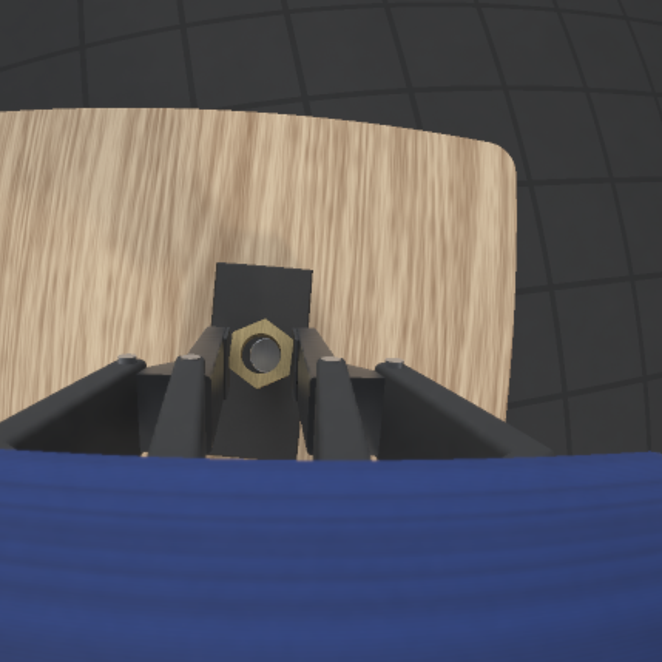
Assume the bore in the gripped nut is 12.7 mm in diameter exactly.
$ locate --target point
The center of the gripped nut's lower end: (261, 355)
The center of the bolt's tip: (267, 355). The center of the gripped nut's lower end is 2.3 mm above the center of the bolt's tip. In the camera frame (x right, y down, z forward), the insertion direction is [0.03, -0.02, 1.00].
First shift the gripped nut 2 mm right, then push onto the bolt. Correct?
No. Swing the gripped nut's rear end 3.5° down in the image, pivoting on its leading end. Then make that move, and push it straight on.

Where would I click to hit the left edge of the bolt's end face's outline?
(249, 355)

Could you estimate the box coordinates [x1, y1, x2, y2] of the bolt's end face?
[249, 338, 284, 372]

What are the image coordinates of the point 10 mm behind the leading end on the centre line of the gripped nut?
(260, 353)

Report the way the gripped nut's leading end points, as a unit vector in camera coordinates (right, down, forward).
[0.03, 0.04, 1.00]

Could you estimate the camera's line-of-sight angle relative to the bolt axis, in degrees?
0.7°

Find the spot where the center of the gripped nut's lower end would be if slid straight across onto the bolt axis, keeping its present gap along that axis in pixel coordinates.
(267, 355)
